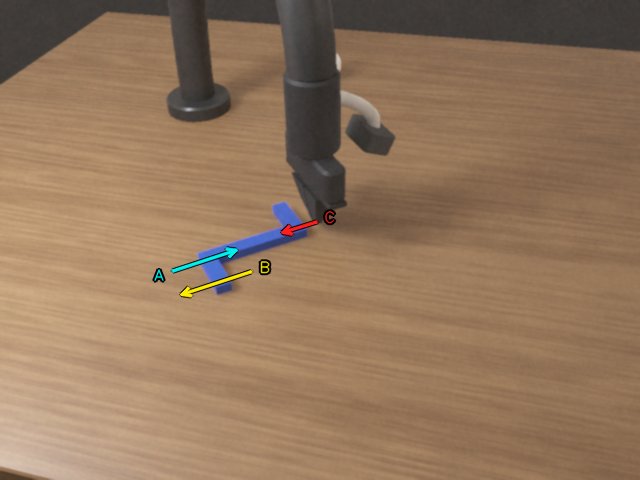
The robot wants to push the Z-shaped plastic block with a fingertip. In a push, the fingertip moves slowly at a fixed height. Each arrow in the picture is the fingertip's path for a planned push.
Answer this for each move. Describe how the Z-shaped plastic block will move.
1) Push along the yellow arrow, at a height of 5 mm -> It slides, and turns clockwise by about 15° (seen from above).
